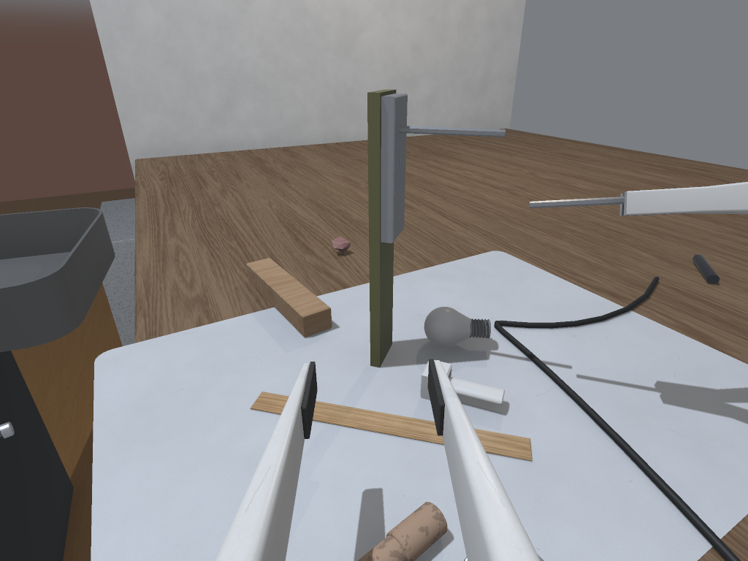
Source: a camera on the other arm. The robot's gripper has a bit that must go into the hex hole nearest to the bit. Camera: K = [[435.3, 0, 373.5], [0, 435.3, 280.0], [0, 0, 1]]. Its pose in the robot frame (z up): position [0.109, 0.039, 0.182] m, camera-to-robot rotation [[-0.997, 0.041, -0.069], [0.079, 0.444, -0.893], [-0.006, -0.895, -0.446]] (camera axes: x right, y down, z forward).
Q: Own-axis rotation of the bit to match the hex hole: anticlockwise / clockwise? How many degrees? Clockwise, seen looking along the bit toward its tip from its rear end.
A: Unclear from this view: somewhere between 3° anticlockwise and 68° anticlockwise. A closer look or another angle would help.
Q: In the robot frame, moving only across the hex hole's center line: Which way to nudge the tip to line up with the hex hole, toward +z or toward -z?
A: +z
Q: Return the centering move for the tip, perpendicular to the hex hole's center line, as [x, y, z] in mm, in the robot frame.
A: [-0.6, -1.5, 1.5]
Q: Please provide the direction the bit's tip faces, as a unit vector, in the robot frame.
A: [0.91, -0.40, -0.15]
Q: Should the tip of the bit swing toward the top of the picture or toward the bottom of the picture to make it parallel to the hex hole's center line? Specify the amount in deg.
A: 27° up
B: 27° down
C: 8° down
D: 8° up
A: D
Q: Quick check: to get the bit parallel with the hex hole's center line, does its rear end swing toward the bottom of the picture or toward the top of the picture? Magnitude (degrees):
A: Down, 8°
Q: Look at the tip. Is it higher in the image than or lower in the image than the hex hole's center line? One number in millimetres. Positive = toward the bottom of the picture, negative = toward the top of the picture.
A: 1.9
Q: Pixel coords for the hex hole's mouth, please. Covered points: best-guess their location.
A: (399, 190)
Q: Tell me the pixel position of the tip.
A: (529, 205)
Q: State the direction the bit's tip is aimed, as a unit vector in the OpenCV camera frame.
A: [-0.93, -0.01, 0.36]
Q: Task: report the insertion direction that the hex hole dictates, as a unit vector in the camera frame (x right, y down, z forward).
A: [-0.95, -0.14, 0.29]
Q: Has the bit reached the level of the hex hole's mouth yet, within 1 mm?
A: No
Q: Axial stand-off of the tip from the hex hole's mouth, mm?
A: 70.8 mm
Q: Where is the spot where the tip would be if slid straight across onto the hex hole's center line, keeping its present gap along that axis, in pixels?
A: (529, 201)
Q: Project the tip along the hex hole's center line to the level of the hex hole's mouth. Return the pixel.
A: (398, 194)
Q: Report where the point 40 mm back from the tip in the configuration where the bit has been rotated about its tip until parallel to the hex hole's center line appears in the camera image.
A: (614, 212)
